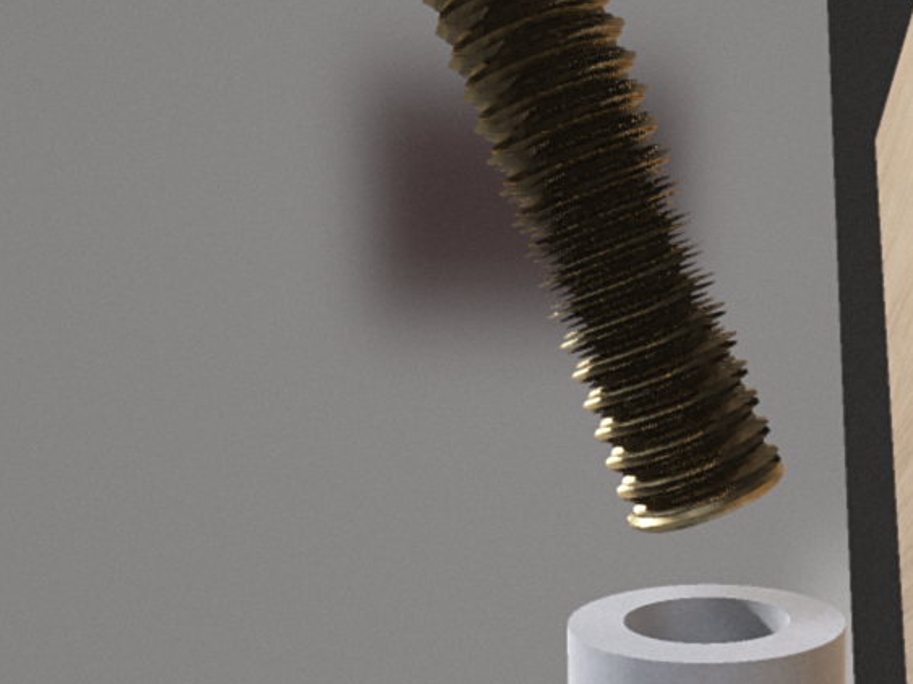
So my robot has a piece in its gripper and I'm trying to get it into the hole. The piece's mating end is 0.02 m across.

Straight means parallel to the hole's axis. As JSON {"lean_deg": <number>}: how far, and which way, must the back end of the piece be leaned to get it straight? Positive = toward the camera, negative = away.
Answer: {"lean_deg": -5}
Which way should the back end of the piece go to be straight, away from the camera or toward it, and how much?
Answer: Away from the camera, 5 degrees.
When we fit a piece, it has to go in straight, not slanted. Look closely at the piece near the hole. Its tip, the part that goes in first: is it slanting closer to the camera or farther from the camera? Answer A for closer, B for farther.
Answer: B
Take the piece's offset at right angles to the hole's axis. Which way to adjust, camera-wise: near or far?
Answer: Far.
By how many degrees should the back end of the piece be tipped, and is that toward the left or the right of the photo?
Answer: 20°, toward the right.
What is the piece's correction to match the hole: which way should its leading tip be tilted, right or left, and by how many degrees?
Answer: Left, 20 degrees
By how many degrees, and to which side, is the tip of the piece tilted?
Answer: 20° to the right
